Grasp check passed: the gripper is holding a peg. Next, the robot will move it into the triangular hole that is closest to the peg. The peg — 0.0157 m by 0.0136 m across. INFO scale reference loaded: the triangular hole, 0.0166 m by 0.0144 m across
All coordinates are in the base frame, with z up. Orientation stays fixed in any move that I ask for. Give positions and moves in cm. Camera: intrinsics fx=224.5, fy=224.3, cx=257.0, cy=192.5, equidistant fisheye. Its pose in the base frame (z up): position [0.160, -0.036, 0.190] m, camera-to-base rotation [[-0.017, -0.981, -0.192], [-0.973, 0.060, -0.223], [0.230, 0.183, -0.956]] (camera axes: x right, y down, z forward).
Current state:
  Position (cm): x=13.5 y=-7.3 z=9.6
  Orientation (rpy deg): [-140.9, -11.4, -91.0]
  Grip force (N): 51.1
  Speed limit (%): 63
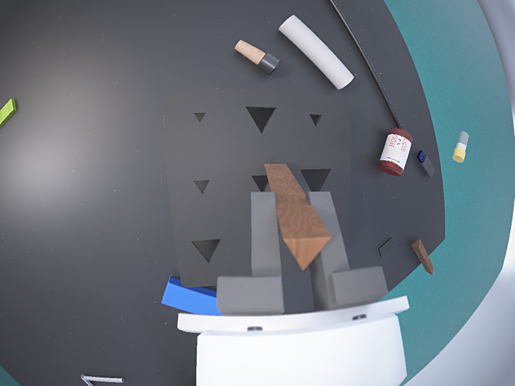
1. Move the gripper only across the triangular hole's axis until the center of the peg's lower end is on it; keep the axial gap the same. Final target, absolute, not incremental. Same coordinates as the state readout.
x=12.6 y=-6.4 z=9.6
